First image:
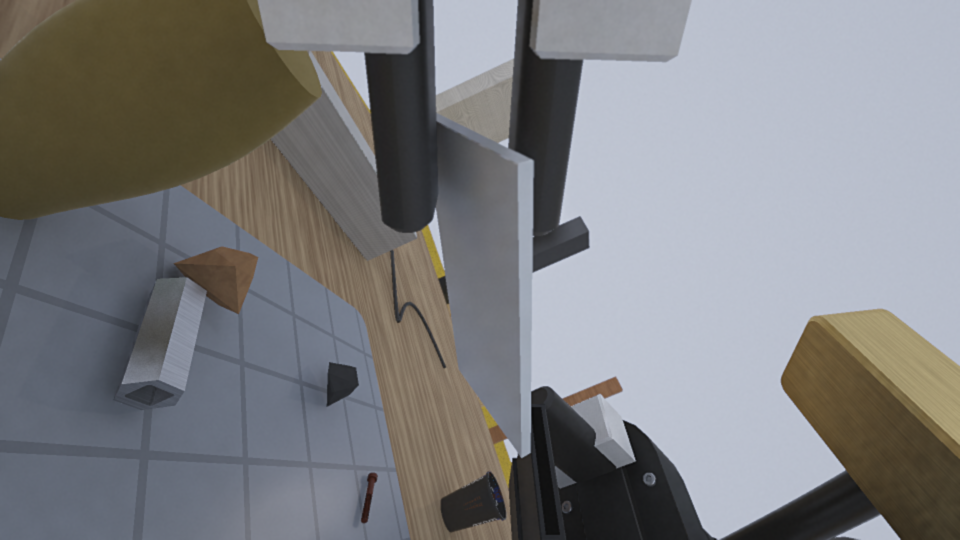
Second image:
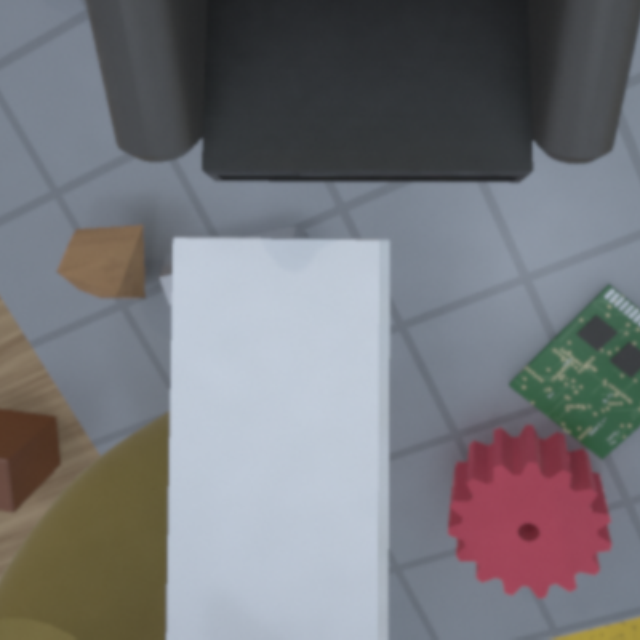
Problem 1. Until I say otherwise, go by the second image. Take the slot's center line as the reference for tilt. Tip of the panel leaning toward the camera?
Yes

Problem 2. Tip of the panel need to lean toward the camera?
No

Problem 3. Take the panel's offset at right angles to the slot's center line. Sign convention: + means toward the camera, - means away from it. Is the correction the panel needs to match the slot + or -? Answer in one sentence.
The correction is +.

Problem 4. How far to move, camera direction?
17 mm toward the camera.

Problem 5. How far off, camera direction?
17 mm too far from the camera.

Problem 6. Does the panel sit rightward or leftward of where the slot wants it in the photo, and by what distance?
Leftward, 13 mm

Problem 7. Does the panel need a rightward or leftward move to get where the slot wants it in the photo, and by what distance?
Rightward, 13 mm

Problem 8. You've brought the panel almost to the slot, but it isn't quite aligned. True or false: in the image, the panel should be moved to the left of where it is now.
False
